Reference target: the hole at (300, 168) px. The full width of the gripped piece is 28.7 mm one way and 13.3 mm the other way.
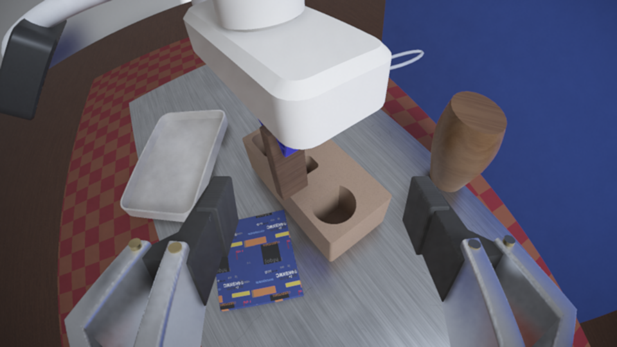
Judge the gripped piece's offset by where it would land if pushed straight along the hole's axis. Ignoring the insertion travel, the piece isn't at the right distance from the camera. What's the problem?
It's too close to the camera.
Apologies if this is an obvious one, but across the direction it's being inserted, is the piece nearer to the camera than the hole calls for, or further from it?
nearer
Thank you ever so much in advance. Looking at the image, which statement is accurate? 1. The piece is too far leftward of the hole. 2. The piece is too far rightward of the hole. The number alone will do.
1
